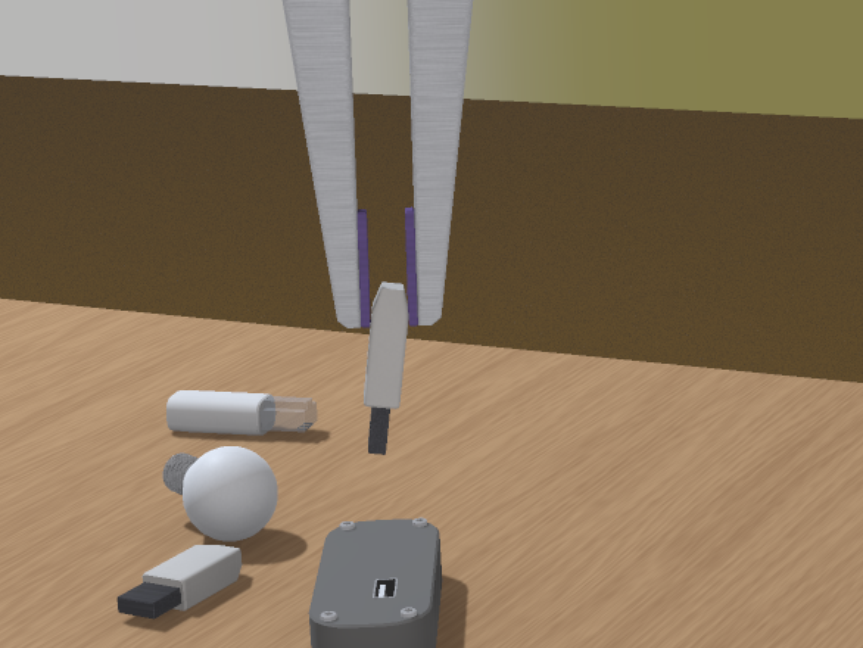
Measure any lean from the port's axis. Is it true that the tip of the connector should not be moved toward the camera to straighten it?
Yes
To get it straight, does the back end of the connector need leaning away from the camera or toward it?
Toward the camera
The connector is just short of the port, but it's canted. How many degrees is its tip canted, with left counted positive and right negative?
+9°
